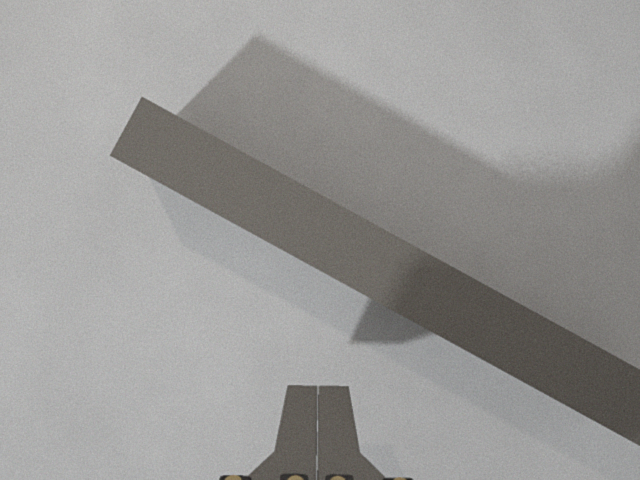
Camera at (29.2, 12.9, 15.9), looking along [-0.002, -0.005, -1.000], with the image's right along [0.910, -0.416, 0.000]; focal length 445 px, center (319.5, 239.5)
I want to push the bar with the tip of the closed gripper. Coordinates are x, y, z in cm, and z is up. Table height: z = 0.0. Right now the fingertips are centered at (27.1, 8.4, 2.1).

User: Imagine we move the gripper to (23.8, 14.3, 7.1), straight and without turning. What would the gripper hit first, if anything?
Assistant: Nothing
